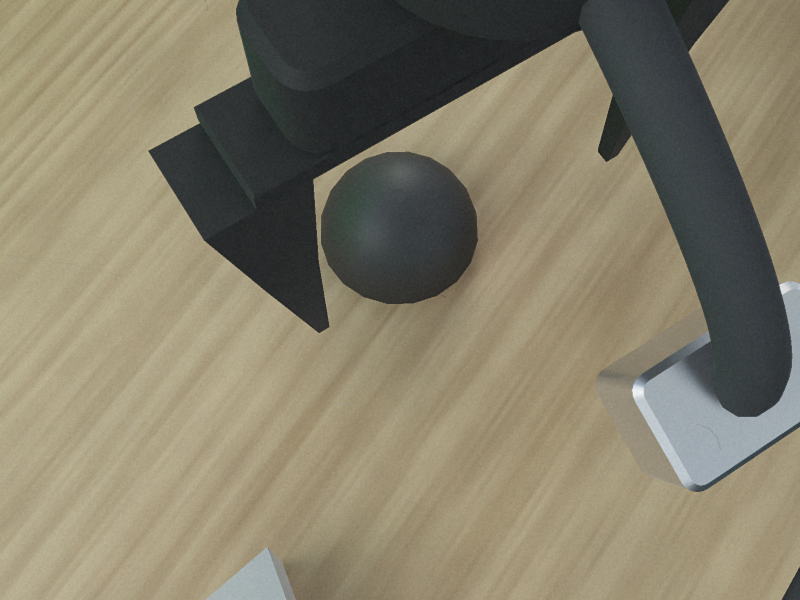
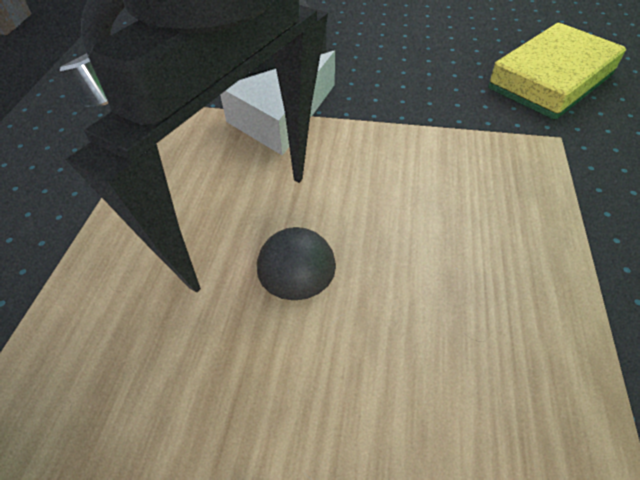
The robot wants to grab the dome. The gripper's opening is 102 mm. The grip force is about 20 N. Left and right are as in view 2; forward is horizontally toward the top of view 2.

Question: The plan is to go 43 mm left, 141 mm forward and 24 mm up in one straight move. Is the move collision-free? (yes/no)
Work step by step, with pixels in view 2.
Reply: Path of the gripper's tip: [251, 230] to [210, 75]
Height above the table: 32 mm to 55 mm
Nothing is in the way.
Answer: yes
